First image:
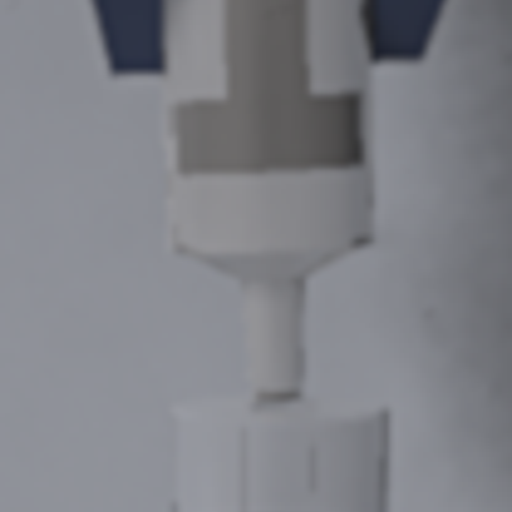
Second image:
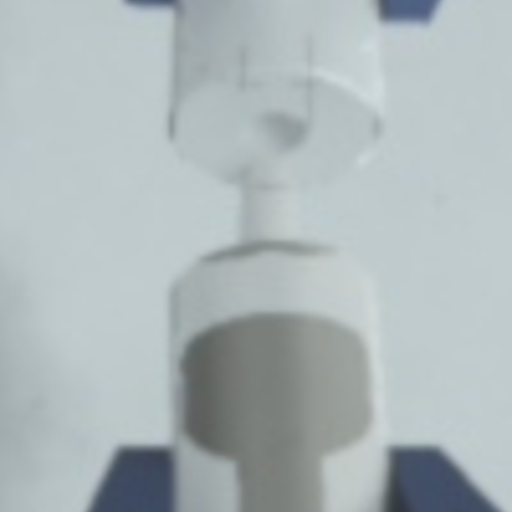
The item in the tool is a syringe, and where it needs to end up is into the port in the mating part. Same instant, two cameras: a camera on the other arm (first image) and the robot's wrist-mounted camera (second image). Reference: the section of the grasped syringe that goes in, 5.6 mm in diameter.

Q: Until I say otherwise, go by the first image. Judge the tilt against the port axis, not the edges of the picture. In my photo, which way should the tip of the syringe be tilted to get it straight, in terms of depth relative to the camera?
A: Toward the camera
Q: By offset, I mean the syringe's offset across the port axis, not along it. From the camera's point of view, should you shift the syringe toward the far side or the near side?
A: The near side
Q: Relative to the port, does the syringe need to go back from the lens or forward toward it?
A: Forward toward the lens, 5.9 mm.
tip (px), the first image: (276, 395)
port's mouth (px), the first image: (280, 406)
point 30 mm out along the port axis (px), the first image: (286, 41)
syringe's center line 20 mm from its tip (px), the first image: (269, 165)
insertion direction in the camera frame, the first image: [0.00, 0.98, 0.17]
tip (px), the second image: (264, 173)
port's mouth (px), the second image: (274, 133)
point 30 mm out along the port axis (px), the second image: (270, 444)
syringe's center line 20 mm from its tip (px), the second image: (274, 364)
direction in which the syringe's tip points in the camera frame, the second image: [-0.01, -0.89, 0.46]
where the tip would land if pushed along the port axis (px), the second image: (264, 170)
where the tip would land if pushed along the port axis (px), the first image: (276, 399)
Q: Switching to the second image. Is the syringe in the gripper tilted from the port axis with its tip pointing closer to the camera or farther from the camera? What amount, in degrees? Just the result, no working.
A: 3 degrees farther
